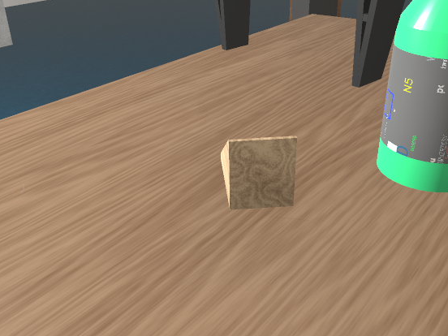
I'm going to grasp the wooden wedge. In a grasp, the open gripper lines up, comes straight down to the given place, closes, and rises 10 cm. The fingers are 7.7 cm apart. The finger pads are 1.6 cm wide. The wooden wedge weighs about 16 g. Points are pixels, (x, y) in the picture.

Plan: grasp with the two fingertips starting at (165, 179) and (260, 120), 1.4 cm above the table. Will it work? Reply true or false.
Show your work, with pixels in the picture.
Way in: clear.
The fingers overlap it by 0.4 cm from their tips.
They meet a corner or a slope.
That's too steep for friction to hold.
Answer: false
